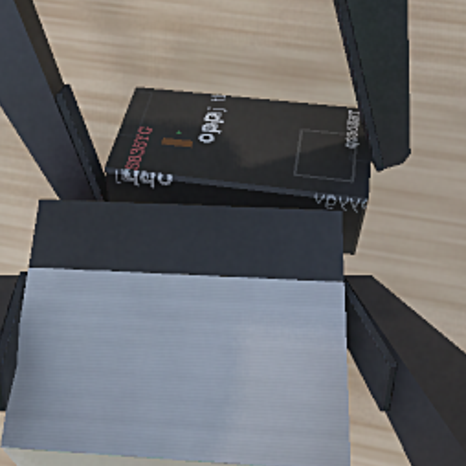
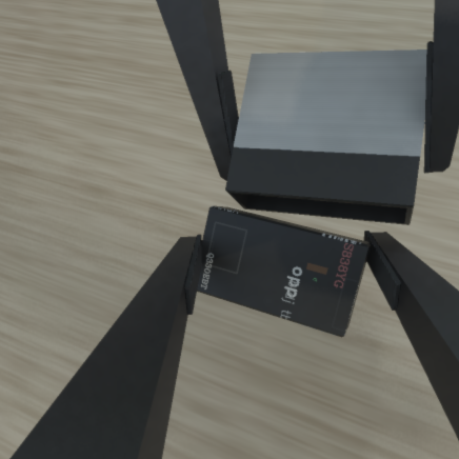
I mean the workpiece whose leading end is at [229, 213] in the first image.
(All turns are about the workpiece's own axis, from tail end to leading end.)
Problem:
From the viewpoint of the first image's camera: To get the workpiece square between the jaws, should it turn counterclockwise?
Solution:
Yes
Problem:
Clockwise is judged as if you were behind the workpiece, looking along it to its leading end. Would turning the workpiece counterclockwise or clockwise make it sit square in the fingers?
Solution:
Clockwise
